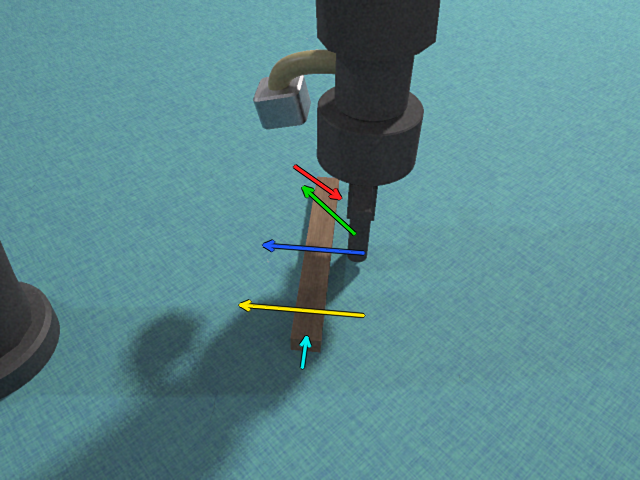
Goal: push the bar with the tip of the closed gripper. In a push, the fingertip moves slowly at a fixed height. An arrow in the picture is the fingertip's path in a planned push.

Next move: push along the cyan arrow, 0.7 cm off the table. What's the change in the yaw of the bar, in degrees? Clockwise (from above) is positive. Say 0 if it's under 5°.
0
